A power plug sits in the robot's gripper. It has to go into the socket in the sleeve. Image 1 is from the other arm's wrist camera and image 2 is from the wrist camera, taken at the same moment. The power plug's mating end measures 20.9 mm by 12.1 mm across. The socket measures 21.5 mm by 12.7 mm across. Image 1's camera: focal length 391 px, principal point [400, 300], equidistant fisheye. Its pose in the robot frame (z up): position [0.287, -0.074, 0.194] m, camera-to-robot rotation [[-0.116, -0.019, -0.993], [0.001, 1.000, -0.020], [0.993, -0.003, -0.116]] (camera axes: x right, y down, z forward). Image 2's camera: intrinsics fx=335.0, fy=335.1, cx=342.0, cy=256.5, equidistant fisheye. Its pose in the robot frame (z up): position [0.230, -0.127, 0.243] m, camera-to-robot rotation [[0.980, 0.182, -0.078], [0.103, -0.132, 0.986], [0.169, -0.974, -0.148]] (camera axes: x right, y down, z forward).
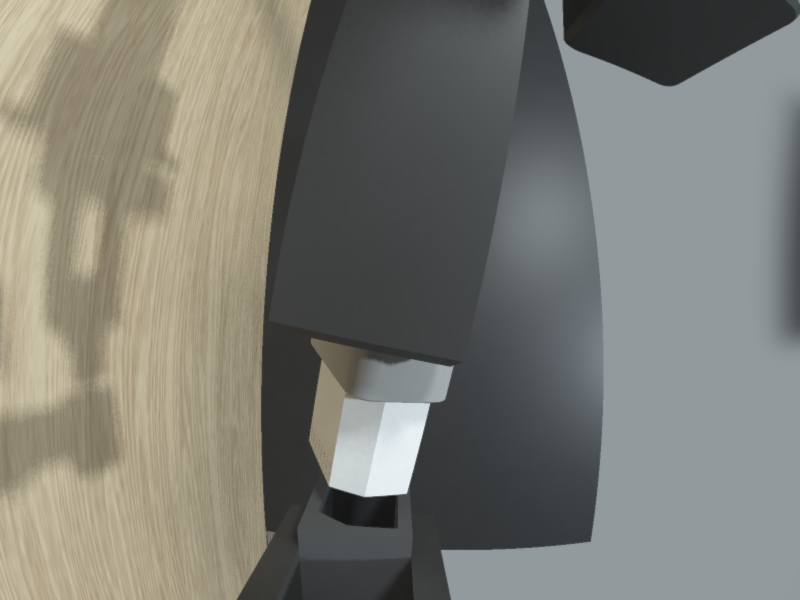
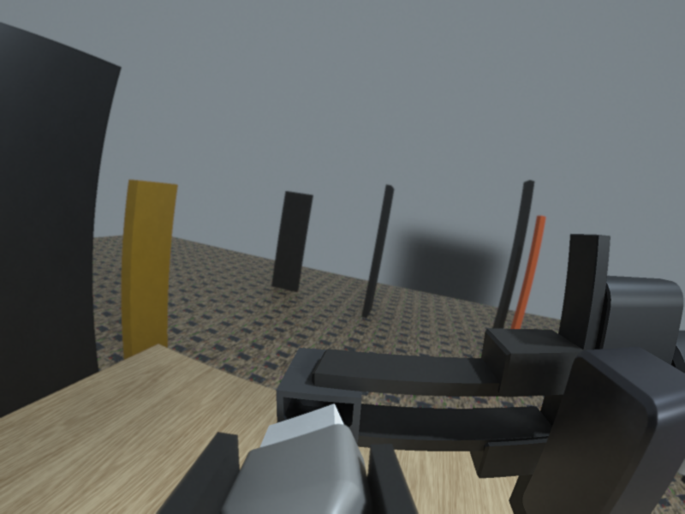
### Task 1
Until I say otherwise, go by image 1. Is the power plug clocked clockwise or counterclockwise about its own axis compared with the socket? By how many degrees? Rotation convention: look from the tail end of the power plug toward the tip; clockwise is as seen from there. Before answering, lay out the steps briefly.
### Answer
Across its tip, its midline runs from [317, 462] to [382, 461]
Matched to the socket, that would run from [317, 455] to [384, 469]
So it's rolled about 25° counterclockwise
Answer: 25 deg counterclockwise
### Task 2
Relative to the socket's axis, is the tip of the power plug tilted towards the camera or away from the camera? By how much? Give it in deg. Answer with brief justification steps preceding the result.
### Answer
If it were straight, the power plug would be seen about 65° from end-on
It's seen about 59° from end-on
Its tail end leans 65 - 59 = 6° towards the camera, so its tip points away from the camera
Answer: 6 deg away
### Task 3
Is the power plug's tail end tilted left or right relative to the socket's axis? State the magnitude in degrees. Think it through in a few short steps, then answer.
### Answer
Tip at [351, 462]
20 mm back along its center line: [371, 356]
If it were straight, that would be at [354, 351]
The difference has a component of 17.7 px right
At about 6.14 px/mm, that's 17.7 / 6.14 = 2.9 mm
Its tail end leans asin(2.9 / 20) = 8° that way, so its tip points left
Answer: 8 deg right
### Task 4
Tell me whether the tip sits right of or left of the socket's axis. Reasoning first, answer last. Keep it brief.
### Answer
Tip at [351, 462], socket at [361, 492]
Gap along the axis ≈ 5.1 mm
Pushed straight in, it lands at [350, 487]
Its miss has a component of 11.0 px left
Scale that way ≈ 5.64 px/mm
Offset = 11.0 / 5.64 = 2.0 mm
Answer: left
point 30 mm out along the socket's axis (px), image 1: [367, 323]
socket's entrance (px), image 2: [317, 418]
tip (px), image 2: [309, 431]
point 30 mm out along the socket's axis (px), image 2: [301, 482]
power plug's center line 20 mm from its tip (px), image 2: [304, 465]
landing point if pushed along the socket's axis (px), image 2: [311, 422]
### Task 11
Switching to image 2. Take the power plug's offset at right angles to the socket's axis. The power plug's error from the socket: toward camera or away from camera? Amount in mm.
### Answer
Away from camera, 2.4 mm.
